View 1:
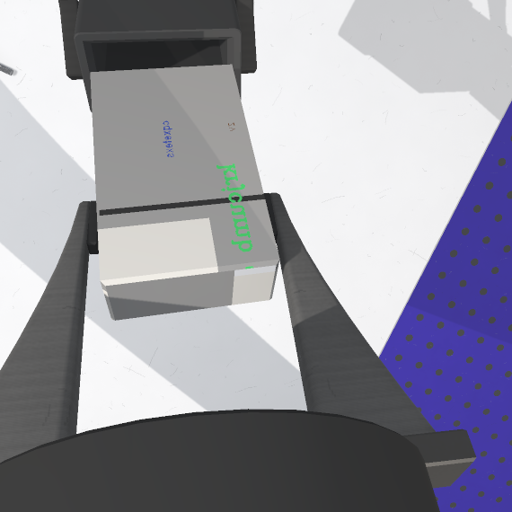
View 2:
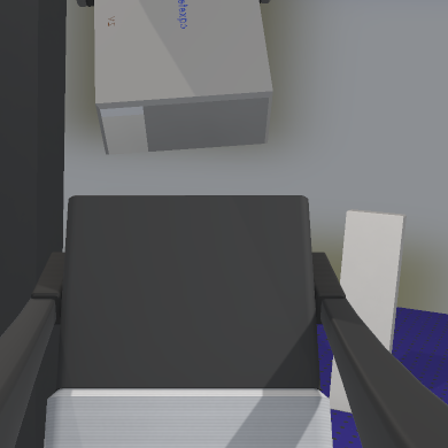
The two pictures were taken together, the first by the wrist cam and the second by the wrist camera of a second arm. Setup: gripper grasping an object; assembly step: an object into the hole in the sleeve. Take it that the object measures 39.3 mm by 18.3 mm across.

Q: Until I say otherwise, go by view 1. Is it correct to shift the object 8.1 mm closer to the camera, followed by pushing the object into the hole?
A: Not yet. That move goes the wrong way. Swing the object's tail end 4° left and 6° closer to the camera, pivoting on its tip. Shift the object 8.1 mm farther from the camera. Then push it straight in.
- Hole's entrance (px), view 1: (163, 74)
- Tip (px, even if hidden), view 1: (164, 91)
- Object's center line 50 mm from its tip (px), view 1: (184, 228)
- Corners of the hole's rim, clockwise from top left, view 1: (90, 46), (227, 42), (228, 99), (102, 104)
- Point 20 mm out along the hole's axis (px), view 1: (164, 111)
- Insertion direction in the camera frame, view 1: [-0.14, -0.77, 0.63]
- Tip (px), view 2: (185, 127)
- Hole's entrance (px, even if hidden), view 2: (188, 224)
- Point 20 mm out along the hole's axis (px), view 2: (188, 149)
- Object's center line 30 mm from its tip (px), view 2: (178, 32)
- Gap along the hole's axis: 21.0 mm
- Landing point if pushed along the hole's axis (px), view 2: (185, 209)
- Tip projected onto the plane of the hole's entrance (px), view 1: (162, 51)
